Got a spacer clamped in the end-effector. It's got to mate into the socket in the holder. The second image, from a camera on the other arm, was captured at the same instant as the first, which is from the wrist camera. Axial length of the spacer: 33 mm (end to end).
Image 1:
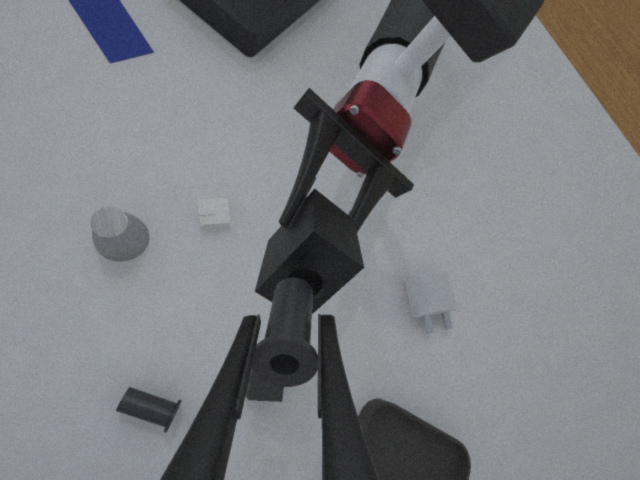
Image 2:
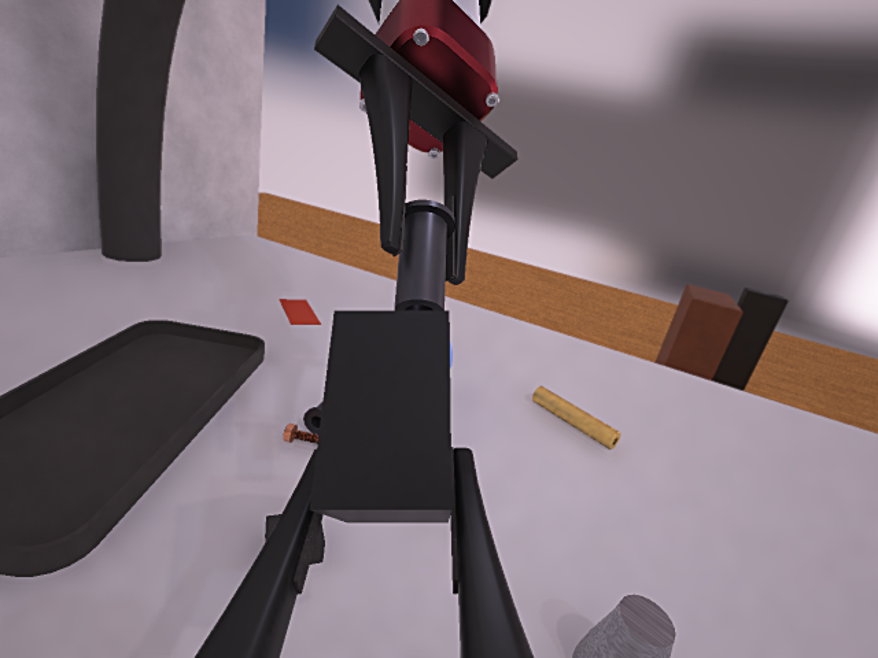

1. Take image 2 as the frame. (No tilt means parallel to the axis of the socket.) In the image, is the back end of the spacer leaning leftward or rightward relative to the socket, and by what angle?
Rightward, 2°

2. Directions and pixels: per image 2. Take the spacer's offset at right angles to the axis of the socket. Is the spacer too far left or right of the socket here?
right

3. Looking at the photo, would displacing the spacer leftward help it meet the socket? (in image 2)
Yes

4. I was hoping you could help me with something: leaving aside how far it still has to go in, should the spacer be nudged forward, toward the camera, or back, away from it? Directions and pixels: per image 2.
back

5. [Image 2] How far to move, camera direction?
2 mm away from the camera.

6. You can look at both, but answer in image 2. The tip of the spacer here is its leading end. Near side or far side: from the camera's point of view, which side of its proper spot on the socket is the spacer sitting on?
Near side
